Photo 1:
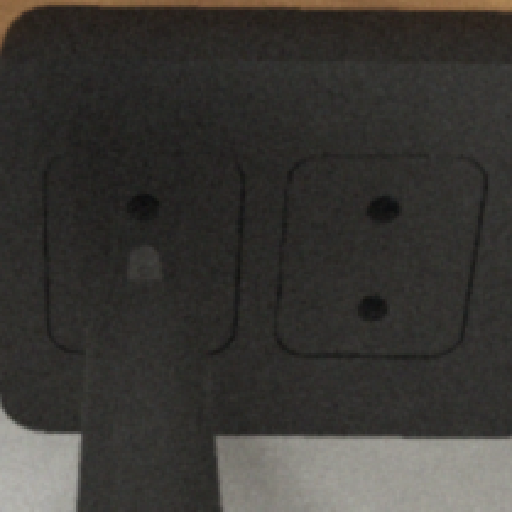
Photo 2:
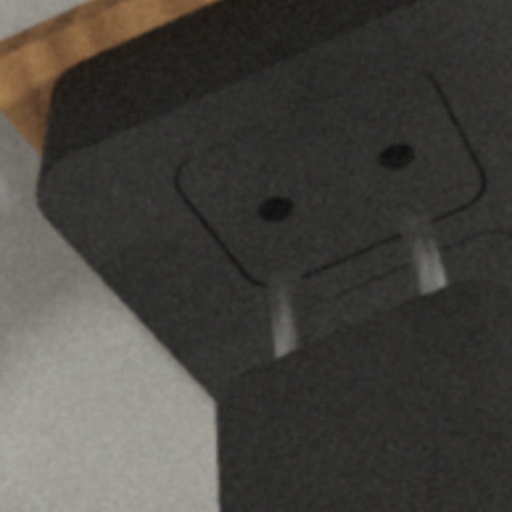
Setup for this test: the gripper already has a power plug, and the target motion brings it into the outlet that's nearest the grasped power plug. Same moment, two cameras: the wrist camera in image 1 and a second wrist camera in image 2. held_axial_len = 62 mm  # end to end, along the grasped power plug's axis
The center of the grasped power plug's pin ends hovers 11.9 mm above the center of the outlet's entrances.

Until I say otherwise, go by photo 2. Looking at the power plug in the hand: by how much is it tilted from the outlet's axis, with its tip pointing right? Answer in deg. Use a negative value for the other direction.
0
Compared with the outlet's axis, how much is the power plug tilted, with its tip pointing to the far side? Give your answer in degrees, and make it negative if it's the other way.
0
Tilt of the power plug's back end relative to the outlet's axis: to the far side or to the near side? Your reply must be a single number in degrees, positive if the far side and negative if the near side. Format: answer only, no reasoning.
0
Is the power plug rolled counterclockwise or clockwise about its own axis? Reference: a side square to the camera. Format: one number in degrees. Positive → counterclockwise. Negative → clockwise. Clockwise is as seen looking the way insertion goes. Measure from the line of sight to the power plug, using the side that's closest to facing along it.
+16
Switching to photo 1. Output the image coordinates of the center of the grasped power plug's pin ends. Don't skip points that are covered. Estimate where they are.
(143, 309)
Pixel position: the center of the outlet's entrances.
(142, 257)
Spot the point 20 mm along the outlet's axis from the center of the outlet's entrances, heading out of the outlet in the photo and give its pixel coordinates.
(143, 351)
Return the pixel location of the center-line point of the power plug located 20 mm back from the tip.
(144, 421)
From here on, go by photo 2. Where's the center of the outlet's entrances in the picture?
(336, 183)
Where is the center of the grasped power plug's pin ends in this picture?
(349, 249)
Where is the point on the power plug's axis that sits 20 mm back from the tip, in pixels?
(374, 389)
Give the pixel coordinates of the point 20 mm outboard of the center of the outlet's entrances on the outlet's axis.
(357, 302)
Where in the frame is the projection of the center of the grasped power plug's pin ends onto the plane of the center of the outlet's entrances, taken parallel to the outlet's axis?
(337, 182)
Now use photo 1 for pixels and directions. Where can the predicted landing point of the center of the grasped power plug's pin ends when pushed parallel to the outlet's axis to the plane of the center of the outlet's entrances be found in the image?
(142, 257)
